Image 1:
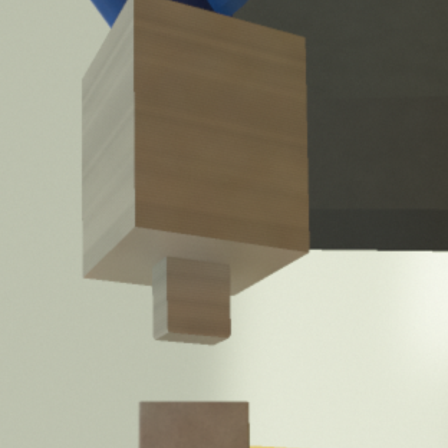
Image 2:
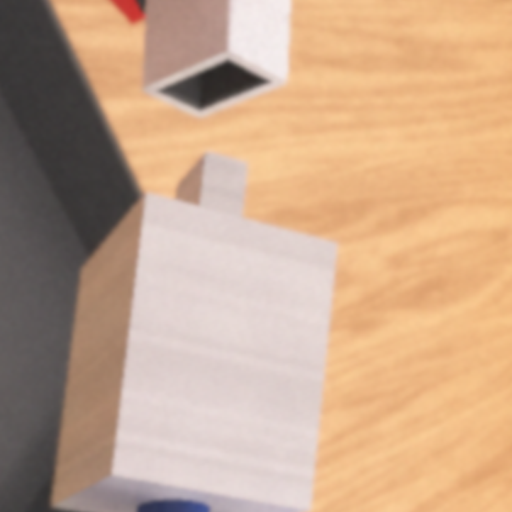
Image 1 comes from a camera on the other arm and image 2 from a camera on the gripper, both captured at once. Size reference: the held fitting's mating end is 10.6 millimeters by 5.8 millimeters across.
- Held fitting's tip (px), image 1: (191, 339)
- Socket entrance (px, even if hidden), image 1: (193, 410)
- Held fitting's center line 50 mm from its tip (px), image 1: (188, 24)
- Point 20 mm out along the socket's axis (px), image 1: (193, 285)
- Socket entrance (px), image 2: (213, 86)
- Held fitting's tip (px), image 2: (211, 172)
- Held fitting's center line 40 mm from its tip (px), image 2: (176, 474)
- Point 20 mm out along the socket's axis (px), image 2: (206, 239)
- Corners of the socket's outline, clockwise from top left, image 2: (161, 90), (228, 61), (266, 81), (199, 108)
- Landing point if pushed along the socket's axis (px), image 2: (215, 85)
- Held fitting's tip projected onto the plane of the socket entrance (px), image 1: (191, 411)
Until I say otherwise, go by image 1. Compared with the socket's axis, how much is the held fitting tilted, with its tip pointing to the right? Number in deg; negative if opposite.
1
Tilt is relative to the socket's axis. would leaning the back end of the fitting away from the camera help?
yes
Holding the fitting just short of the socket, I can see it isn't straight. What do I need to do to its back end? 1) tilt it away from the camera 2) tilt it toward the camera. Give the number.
1
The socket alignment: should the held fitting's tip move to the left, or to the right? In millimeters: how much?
Right, 0.3 mm
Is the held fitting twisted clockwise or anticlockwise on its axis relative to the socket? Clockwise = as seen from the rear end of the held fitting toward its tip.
Anticlockwise
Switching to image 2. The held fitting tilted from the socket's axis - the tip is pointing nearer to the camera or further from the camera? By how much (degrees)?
Further, 5 deg
